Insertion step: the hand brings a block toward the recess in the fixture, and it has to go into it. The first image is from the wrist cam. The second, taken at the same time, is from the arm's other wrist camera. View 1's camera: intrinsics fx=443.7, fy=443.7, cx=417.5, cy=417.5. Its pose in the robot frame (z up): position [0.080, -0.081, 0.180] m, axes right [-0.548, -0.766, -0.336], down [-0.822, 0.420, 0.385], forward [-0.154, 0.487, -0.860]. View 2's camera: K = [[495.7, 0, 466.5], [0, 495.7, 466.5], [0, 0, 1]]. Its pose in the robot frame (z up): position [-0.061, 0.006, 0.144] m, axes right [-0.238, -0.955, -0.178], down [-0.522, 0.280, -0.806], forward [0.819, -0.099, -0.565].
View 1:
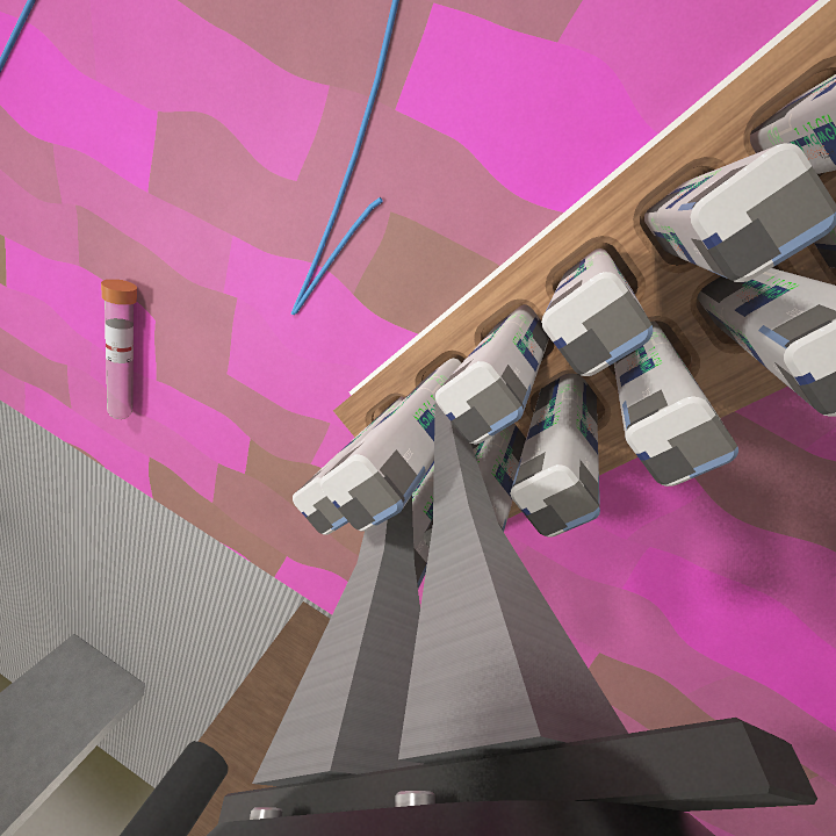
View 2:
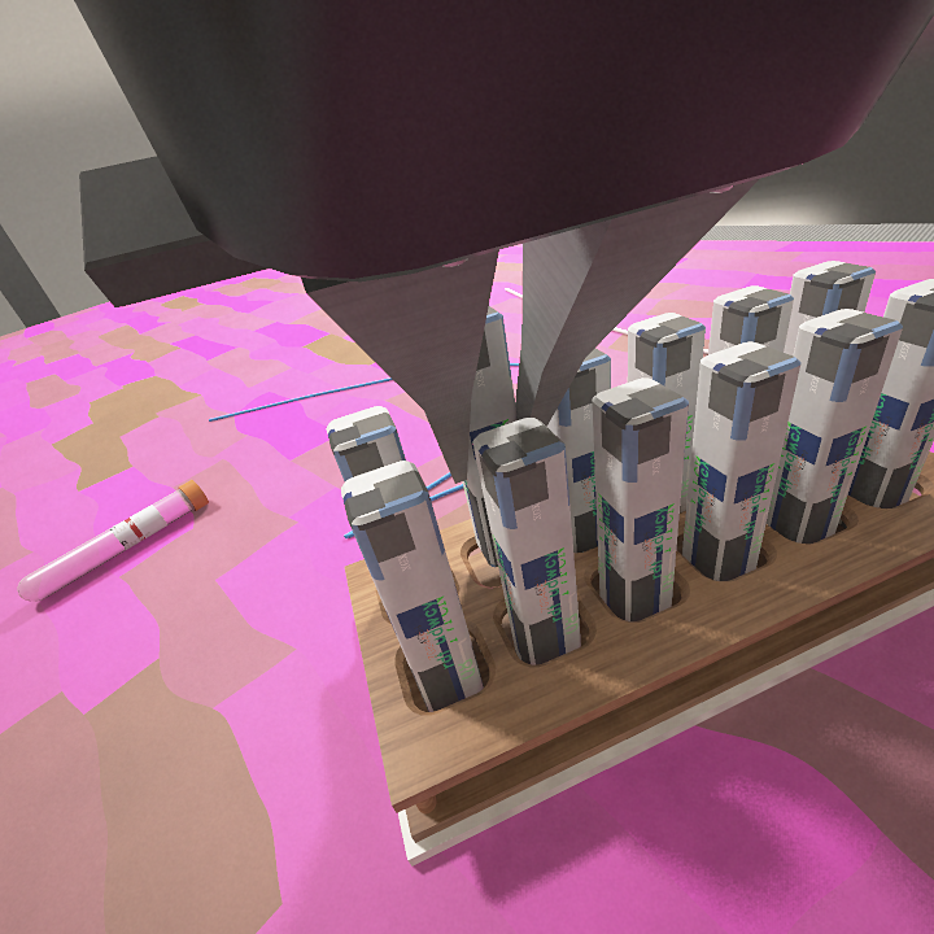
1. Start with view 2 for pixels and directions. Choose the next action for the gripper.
It's lined up and straight, so slide it straight in.
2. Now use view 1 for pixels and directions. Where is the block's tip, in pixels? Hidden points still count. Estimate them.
(452, 384)
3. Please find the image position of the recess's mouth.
(451, 388)
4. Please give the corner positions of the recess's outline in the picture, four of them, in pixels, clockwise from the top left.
(413, 381), (455, 349), (490, 395), (447, 423)
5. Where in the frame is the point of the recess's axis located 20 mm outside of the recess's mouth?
(435, 407)
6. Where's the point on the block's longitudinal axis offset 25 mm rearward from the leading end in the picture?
(432, 408)
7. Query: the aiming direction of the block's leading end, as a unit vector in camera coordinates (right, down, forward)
[0.34, -0.39, 0.86]
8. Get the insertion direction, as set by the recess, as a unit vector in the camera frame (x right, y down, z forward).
[0.34, -0.39, 0.86]
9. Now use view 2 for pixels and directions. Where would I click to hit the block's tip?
(505, 546)
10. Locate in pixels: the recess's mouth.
(502, 553)
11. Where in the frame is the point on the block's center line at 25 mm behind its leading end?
(494, 487)
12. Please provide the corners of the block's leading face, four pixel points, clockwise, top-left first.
(478, 540), (516, 525), (535, 552), (493, 568)
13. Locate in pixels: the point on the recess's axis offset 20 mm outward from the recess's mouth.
(493, 507)
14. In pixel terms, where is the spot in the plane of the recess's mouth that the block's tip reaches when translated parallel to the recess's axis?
(506, 549)
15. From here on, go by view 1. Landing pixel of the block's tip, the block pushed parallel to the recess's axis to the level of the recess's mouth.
(453, 382)
